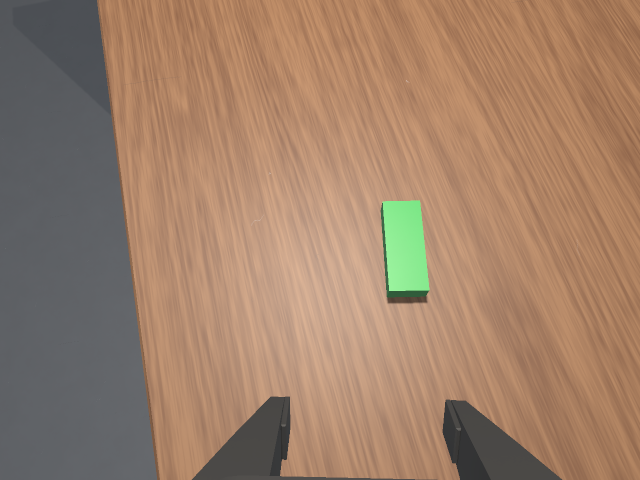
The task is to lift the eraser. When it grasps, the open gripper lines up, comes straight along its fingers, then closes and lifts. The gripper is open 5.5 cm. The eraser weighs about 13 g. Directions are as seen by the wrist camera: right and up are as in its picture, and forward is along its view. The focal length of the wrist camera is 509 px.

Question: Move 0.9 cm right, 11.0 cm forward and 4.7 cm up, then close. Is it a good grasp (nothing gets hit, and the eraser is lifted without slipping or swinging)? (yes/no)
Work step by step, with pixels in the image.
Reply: Open fingertips: (316, 266) and (412, 268)
Their height above the table: 1.0 cm
Way in: a finger hits the eraser at (414, 283).
Answer: no
